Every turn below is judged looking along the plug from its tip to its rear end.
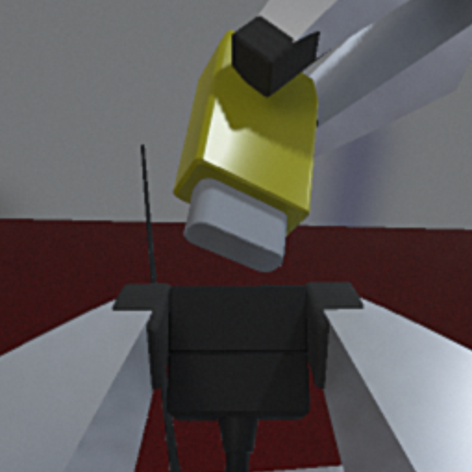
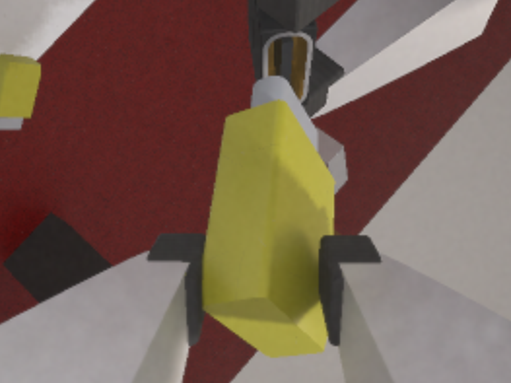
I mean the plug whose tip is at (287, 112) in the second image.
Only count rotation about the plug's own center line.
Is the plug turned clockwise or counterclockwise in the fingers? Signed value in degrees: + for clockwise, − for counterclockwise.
28
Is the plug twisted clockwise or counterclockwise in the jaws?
Clockwise
